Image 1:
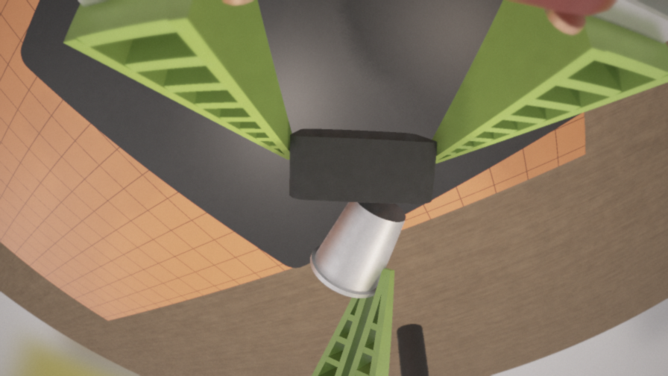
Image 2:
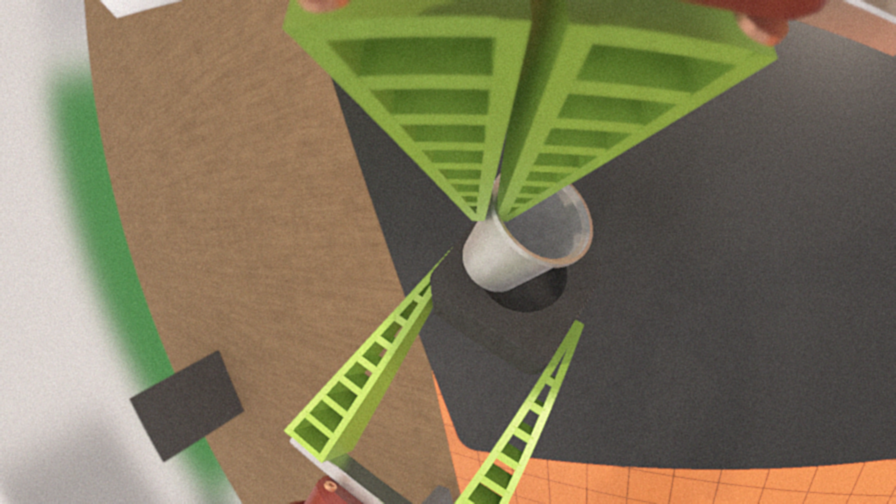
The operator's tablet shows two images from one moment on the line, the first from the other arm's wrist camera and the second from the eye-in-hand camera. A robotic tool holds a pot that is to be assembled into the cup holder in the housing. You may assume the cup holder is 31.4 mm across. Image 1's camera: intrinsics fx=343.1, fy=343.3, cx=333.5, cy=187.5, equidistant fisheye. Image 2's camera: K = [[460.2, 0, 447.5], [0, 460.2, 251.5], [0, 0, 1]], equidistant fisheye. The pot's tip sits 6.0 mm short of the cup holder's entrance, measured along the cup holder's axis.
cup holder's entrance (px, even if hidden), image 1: [356, 186]
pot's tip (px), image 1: [380, 205]
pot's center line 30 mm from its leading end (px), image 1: [349, 264]
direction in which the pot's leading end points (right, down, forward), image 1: [0.37, -0.85, -0.37]
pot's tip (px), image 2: [493, 260]
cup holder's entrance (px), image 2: [523, 271]
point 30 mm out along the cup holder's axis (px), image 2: [535, 221]
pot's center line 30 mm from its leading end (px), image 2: [538, 217]
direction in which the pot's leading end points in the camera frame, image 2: [-0.35, 0.43, 0.83]
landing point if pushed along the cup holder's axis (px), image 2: [492, 269]
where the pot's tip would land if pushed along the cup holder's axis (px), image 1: [381, 190]
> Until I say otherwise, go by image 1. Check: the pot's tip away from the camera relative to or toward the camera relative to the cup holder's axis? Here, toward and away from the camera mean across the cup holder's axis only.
toward
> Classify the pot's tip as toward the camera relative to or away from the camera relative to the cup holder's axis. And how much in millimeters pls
toward, 4.9 mm
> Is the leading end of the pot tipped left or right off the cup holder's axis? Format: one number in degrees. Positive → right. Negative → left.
+21
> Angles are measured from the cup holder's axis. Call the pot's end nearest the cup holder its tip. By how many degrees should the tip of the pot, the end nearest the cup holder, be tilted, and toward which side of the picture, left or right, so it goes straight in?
21° to the left
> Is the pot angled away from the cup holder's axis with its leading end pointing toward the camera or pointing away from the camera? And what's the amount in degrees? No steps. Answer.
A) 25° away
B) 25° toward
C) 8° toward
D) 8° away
C
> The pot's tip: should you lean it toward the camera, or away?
away
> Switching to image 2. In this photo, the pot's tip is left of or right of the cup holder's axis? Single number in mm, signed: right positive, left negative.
-11.0
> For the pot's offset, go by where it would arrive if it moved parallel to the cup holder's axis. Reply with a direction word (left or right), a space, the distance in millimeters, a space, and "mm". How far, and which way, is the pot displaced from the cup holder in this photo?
left 11.0 mm
